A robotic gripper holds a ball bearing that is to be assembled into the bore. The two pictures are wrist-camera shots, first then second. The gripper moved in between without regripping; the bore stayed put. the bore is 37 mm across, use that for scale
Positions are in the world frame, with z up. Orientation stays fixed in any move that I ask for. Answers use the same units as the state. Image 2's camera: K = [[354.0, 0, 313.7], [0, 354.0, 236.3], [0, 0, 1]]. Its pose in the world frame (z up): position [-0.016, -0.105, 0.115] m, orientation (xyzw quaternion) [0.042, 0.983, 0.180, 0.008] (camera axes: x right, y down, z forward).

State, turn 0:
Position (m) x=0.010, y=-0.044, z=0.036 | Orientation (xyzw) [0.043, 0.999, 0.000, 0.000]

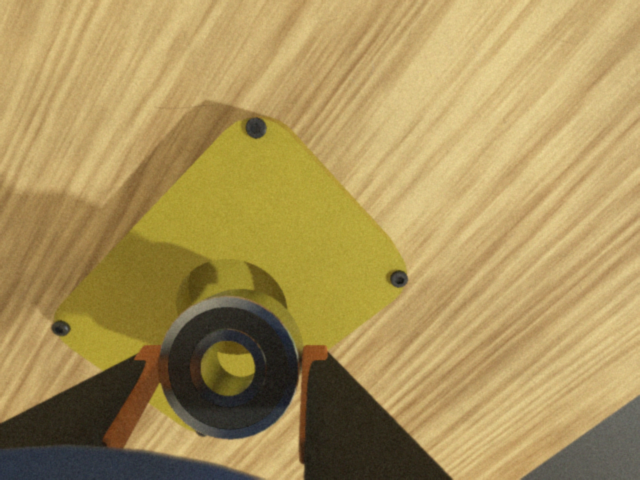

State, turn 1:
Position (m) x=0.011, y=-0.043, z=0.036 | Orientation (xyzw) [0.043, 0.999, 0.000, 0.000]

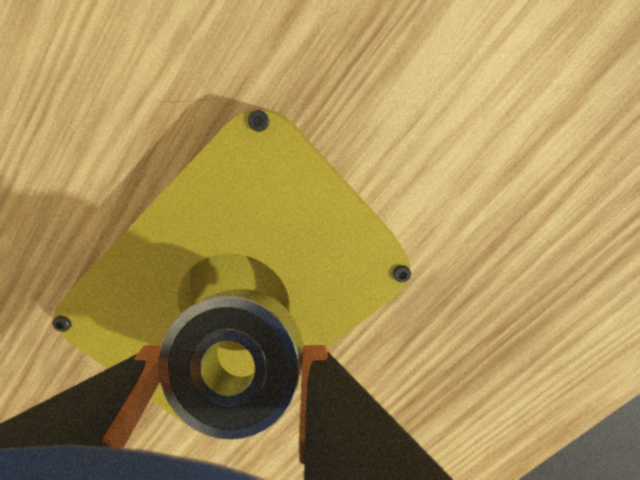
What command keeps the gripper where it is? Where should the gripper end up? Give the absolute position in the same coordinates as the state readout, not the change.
x=0.011, y=-0.043, z=0.036
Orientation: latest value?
[0.043, 0.999, 0.000, 0.000]
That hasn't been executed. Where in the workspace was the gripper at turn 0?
x=0.010, y=-0.044, z=0.036
